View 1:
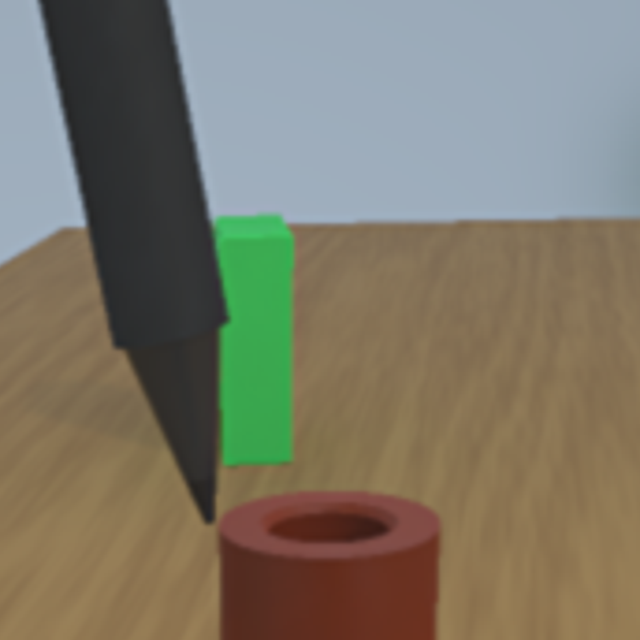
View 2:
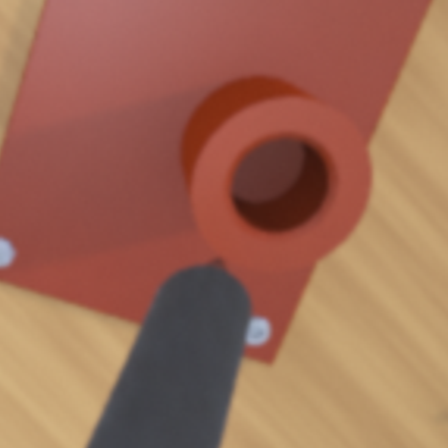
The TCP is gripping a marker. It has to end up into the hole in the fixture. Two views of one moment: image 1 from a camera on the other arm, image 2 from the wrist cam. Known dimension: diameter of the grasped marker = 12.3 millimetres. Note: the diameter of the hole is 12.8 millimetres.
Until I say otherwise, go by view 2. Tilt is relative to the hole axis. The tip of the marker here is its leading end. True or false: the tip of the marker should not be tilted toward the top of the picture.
True
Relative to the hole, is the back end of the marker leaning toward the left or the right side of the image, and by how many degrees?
Toward the left side, 9 degrees
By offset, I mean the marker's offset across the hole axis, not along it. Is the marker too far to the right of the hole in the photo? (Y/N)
N
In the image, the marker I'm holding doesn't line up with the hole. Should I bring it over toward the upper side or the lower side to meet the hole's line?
upper
